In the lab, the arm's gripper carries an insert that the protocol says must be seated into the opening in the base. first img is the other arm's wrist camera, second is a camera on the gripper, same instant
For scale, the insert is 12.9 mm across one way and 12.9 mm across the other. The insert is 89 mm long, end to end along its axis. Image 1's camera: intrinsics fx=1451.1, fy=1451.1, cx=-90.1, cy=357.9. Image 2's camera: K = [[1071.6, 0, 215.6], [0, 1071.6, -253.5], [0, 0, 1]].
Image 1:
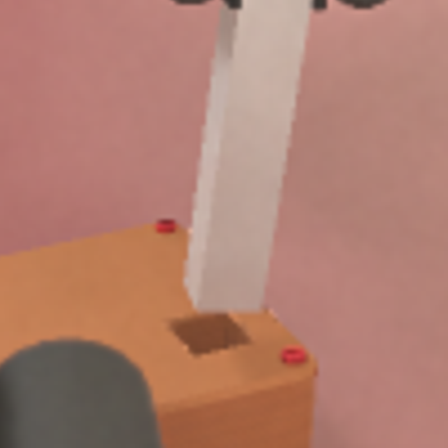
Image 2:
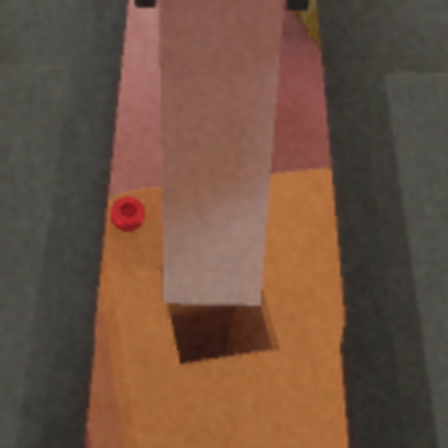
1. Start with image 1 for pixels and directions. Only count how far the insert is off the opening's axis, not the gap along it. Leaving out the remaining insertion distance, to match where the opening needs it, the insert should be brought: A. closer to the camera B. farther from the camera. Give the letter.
B
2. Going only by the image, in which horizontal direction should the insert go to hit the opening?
Leftward
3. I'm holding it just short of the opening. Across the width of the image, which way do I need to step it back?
To the left.
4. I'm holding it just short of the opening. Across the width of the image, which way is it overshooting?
To the right.
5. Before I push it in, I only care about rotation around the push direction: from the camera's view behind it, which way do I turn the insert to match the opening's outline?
Counterclockwise
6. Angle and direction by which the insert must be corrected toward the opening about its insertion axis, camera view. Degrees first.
14° counterclockwise
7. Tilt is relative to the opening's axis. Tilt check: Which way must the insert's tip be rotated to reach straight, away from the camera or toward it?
The tip must be rotated 5° away from the camera.
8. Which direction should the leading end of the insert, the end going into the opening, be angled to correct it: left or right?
right
